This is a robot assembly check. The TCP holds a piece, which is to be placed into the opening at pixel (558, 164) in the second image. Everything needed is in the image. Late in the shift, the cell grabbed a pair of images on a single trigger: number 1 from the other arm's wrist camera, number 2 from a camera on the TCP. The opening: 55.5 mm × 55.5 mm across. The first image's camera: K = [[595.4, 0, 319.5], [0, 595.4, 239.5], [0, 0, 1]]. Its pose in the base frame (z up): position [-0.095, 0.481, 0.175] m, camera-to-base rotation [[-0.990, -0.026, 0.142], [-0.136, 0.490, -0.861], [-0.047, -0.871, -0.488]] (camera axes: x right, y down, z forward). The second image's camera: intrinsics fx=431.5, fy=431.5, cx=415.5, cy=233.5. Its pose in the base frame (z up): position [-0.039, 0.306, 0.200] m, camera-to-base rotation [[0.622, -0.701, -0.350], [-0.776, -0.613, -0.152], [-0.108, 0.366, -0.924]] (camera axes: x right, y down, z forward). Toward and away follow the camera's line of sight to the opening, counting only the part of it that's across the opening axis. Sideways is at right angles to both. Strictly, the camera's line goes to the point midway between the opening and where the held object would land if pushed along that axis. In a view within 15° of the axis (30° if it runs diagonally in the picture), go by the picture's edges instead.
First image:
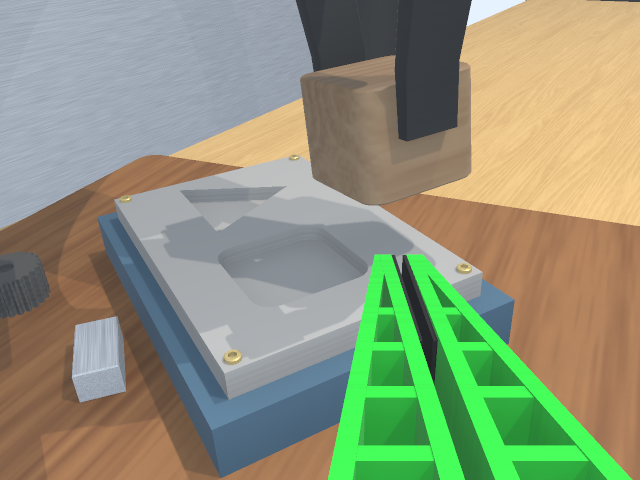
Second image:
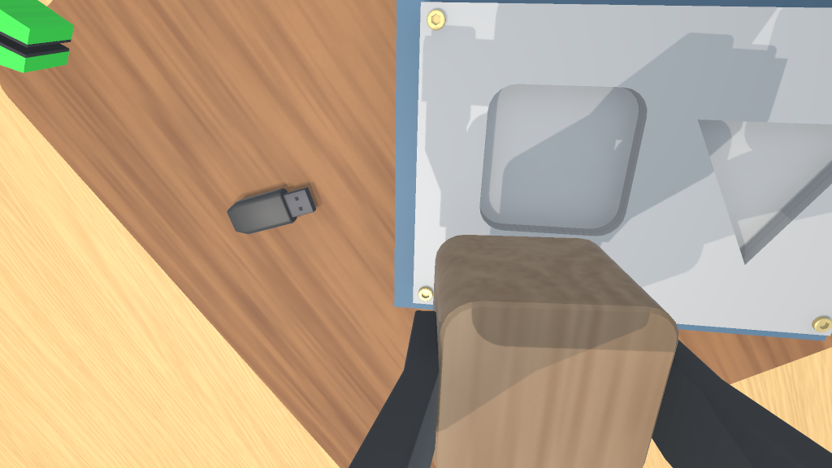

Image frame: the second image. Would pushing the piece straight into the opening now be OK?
Not yet. Tilt the piece's rear end 5.3 deg left, pivoting on its leading end. Shift the piece 33.4 mm right and 30.0 mm closer to the camera. Then push it straight in.
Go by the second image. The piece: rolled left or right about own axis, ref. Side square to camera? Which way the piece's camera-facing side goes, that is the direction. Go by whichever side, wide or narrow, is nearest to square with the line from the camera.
right
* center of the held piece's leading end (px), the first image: x=389, y=175
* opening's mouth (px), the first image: x=291, y=261
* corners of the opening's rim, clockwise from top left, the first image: x=211, y=253, x=315, y=221, x=377, y=270, x=260, y=312
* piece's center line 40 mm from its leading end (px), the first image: x=382, y=80
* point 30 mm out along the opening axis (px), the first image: x=286, y=201
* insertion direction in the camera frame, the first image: [0.05, 0.87, 0.49]
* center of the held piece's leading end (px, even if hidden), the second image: x=513, y=310
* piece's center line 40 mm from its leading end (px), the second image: x=544, y=393
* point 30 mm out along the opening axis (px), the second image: x=577, y=185
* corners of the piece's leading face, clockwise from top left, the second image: x=439, y=235, x=604, y=240, x=578, y=377, x=432, y=372
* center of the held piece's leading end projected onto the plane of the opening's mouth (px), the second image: x=504, y=262
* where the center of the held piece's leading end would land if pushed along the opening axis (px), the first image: x=388, y=250
